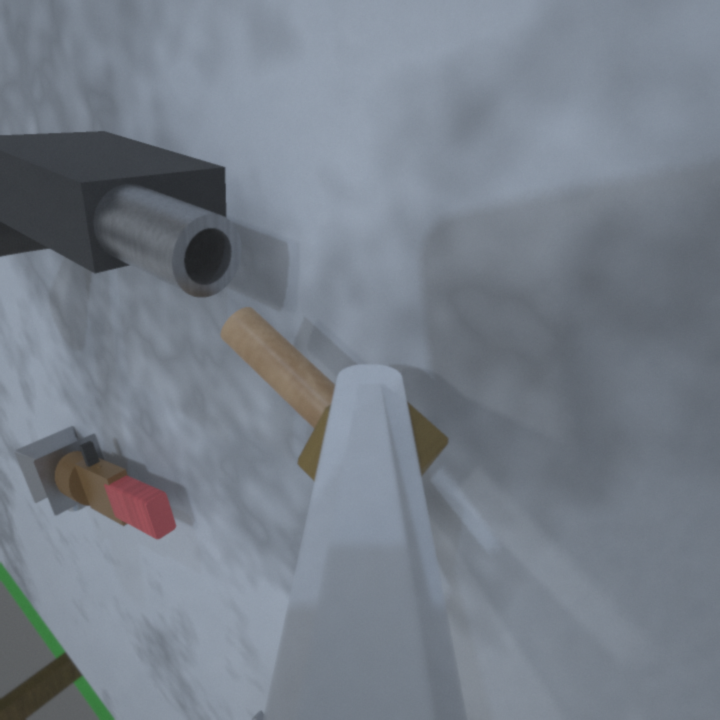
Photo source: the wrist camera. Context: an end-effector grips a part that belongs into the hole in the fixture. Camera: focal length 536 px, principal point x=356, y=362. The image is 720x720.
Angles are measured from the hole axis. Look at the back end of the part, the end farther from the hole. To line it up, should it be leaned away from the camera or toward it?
Toward it
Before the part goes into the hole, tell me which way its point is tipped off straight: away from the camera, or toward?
Toward
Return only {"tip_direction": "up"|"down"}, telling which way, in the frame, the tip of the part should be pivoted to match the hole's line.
{"tip_direction": "down"}
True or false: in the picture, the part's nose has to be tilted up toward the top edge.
False
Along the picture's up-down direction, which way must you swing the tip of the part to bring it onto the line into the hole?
Downward
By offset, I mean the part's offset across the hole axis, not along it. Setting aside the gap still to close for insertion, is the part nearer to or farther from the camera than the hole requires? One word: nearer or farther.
farther
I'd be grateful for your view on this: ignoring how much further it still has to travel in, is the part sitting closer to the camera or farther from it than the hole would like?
farther
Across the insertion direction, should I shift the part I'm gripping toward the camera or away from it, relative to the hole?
I should shift it toward the camera.
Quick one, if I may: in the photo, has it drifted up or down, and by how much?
Down, 7.6 mm
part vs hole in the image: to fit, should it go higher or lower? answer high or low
high
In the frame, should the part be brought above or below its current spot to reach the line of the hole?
Above
